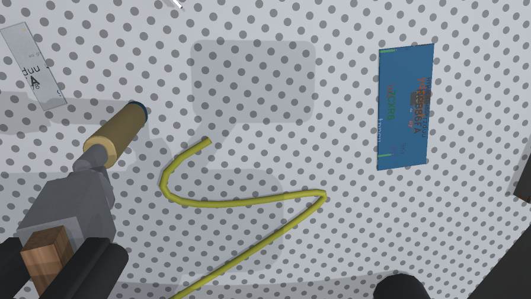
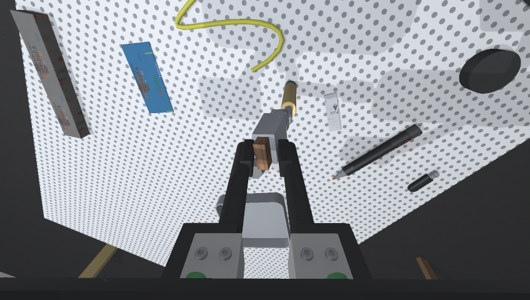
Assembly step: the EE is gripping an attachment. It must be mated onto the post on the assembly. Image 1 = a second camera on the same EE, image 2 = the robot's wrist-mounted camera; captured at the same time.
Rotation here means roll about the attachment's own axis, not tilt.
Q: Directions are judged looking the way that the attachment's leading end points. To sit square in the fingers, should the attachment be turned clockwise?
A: Yes
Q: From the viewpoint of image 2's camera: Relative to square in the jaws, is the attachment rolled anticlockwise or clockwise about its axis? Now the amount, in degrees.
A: 7.4° anticlockwise
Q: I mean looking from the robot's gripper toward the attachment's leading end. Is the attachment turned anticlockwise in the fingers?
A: Yes
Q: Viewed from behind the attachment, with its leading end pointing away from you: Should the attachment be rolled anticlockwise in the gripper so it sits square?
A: No
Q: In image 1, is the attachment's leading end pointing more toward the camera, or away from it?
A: Away
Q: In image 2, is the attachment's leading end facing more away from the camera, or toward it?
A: Away
